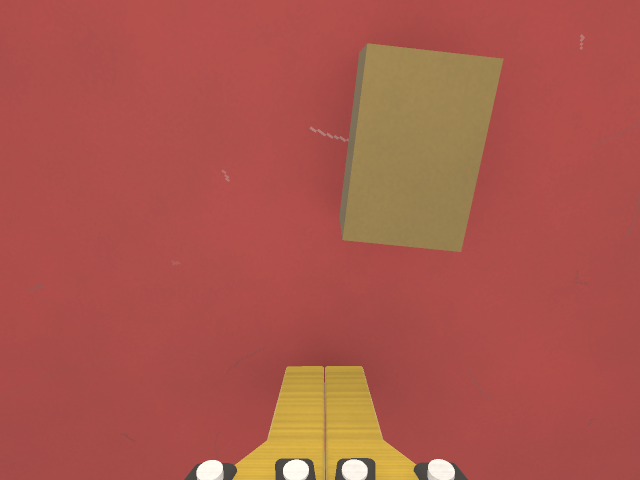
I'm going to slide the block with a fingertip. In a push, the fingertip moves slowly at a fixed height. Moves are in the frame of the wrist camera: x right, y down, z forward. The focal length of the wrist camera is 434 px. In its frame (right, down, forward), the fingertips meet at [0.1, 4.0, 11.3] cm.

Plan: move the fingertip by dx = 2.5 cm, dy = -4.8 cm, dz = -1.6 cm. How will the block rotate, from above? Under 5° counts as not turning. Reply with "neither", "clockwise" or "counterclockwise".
counterclockwise

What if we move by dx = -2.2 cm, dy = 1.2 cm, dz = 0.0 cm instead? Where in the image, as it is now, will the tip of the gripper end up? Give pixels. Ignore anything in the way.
[241, 439]

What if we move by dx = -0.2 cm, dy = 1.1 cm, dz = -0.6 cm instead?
[318, 445]

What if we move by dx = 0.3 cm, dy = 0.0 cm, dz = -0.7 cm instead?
[336, 404]
